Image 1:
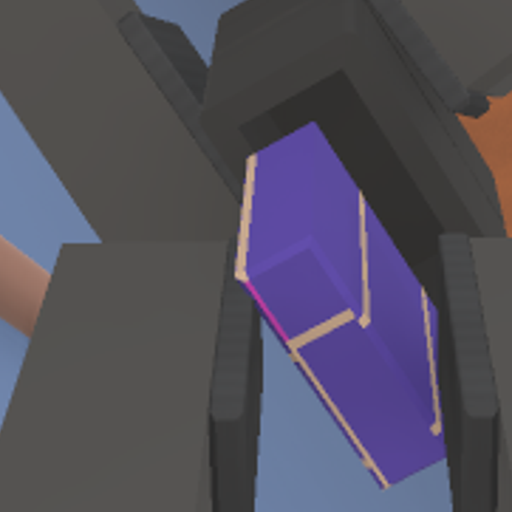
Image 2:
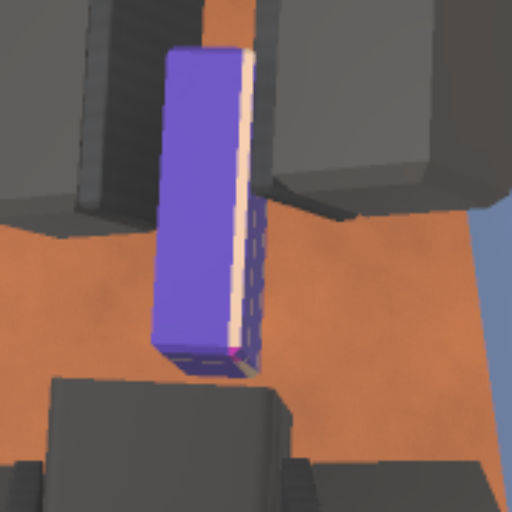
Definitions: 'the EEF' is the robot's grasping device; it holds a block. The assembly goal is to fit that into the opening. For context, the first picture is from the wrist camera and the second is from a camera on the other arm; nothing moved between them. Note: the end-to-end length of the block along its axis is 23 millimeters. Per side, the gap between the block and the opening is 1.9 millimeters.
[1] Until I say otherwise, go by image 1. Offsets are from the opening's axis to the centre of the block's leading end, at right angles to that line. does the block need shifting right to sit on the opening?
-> yes

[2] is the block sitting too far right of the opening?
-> no

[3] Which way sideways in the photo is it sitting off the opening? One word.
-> left

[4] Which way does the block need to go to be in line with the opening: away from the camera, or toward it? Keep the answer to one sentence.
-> It needs to go toward the camera.

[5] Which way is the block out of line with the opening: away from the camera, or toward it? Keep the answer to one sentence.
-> It is out of line away from the camera.

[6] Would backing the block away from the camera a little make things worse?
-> Yes

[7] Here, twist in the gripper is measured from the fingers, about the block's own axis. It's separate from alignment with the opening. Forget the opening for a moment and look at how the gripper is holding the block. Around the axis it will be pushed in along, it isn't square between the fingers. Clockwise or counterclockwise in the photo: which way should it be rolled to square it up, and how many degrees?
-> clockwise, 30 degrees

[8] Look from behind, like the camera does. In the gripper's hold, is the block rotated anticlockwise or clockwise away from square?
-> It's rotated anticlockwise by 30 degrees.
